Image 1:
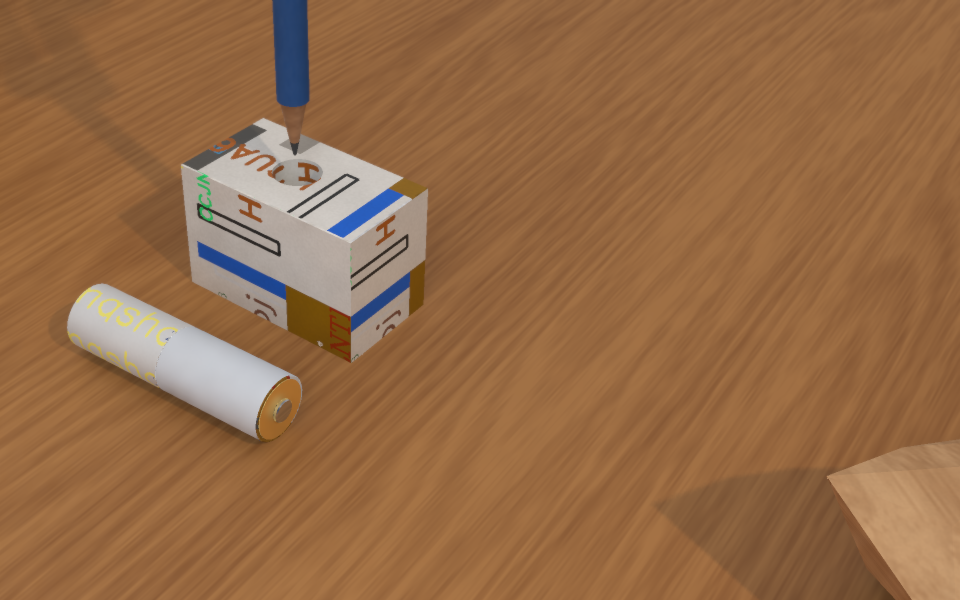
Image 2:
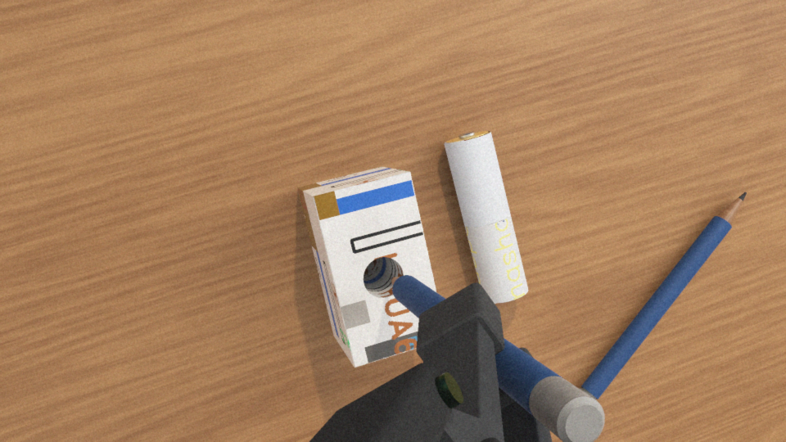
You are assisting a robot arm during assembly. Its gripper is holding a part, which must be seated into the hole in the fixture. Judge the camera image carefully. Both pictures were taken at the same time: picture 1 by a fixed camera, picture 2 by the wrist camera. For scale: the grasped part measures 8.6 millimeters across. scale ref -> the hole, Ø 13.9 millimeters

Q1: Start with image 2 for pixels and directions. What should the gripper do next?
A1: It's lined up and straight, so push it straight in.
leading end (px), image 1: (295, 154)
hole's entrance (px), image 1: (297, 172)
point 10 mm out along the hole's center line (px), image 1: (296, 140)
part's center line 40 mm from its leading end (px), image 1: (290, 17)
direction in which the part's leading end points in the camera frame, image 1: [-0.06, 0.79, 0.61]
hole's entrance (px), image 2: (383, 277)
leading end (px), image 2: (392, 278)
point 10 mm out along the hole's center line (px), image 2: (391, 283)
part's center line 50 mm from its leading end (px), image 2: (440, 315)
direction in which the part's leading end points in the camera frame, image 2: [-0.25, -0.11, 0.96]
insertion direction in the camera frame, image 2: [-0.25, -0.11, 0.96]
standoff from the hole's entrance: 7 mm
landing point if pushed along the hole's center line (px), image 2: (387, 274)
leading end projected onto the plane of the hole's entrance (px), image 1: (295, 175)
